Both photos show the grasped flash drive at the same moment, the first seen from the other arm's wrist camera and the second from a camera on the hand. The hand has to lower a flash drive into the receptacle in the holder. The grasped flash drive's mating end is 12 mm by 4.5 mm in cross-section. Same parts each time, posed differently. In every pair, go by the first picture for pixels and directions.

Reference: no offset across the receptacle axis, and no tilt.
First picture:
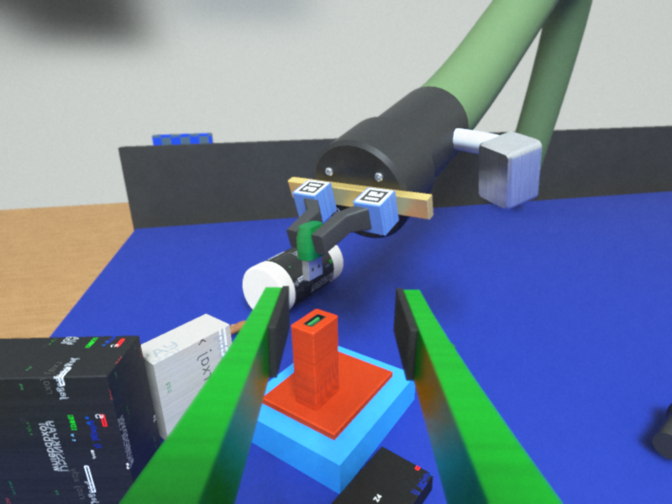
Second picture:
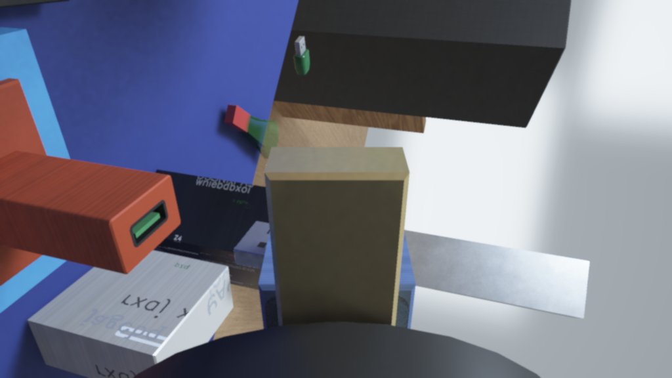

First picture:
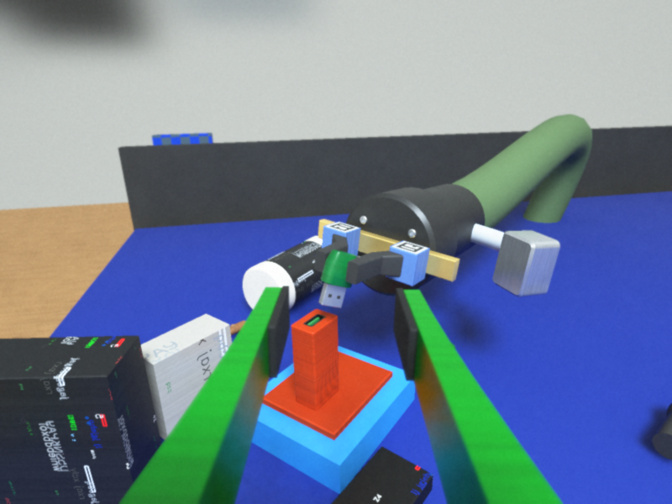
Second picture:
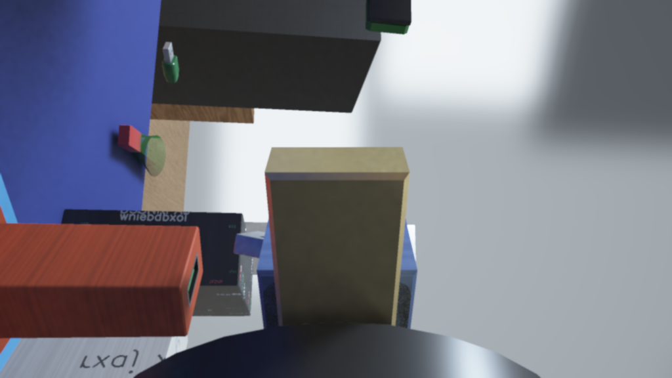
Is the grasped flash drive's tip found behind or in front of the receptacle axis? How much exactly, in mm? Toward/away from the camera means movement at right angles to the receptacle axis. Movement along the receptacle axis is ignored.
in front, 7.5 mm
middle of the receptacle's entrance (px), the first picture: (314, 320)
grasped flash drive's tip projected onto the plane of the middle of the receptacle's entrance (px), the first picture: (330, 326)

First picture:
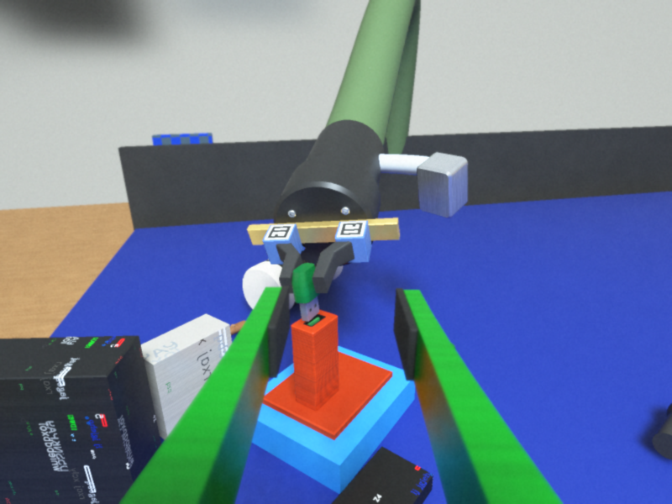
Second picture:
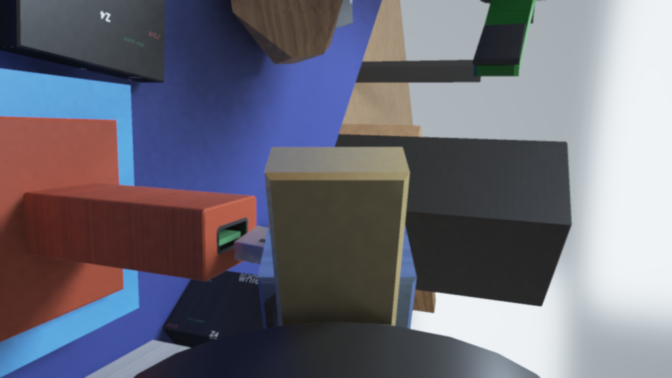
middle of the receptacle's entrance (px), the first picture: (314, 320)
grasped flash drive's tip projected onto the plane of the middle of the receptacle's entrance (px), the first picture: (311, 320)

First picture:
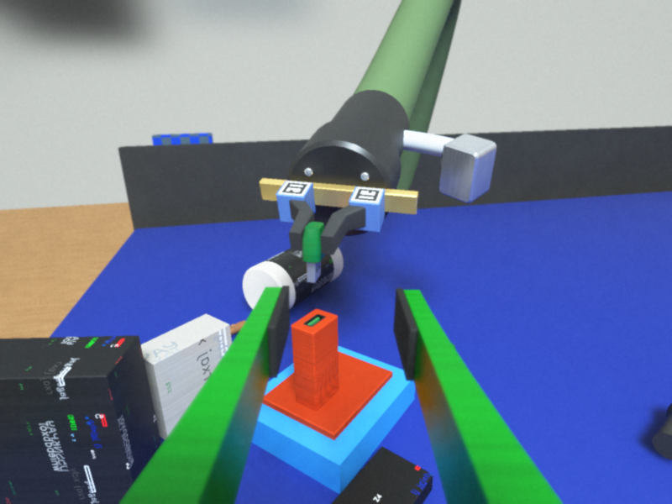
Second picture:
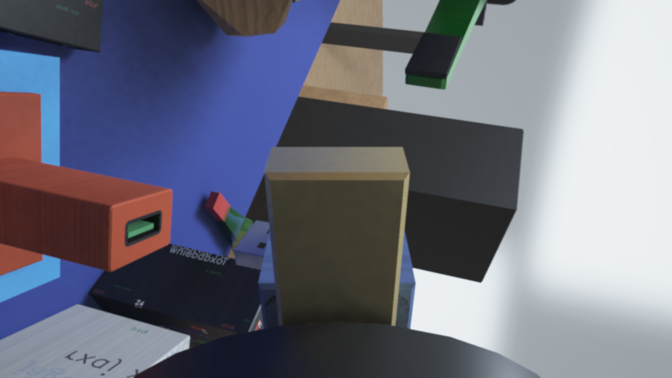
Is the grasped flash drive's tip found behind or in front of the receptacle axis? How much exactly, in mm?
in front, 2.2 mm
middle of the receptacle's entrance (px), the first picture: (314, 320)
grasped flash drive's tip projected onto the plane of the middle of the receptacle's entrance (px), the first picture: (315, 322)

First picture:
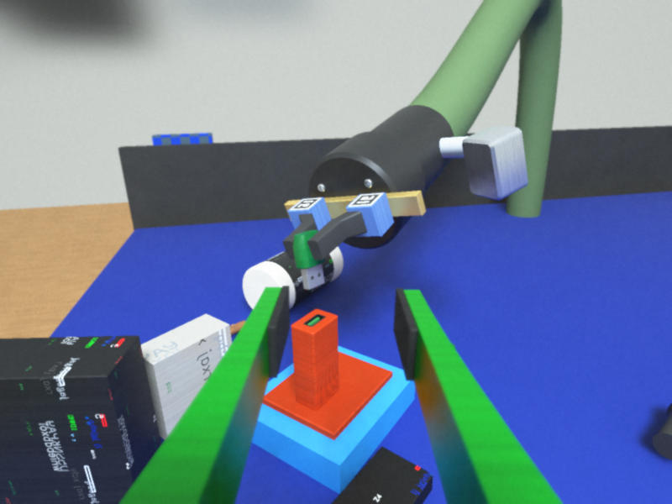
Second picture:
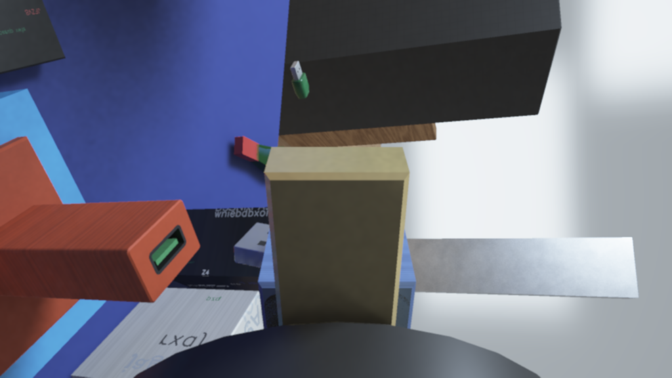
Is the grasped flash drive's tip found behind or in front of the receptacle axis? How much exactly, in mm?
in front, 1.7 mm
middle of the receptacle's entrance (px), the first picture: (314, 320)
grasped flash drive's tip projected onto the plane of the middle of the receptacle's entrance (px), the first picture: (315, 321)
